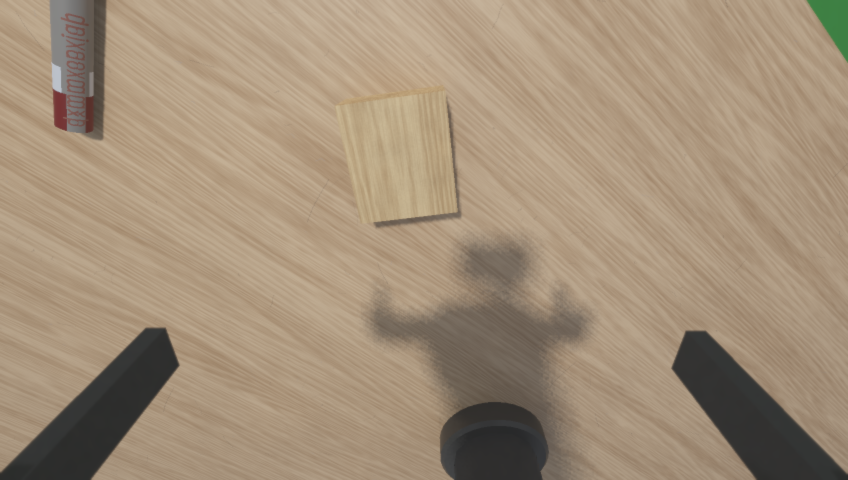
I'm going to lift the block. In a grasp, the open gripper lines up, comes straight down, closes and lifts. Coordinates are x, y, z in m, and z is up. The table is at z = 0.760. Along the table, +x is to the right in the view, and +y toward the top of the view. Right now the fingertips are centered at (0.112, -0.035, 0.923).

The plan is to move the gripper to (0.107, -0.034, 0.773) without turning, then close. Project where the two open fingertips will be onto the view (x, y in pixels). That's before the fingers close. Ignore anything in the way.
(324, 157) and (510, 158)

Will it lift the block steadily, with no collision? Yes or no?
Yes
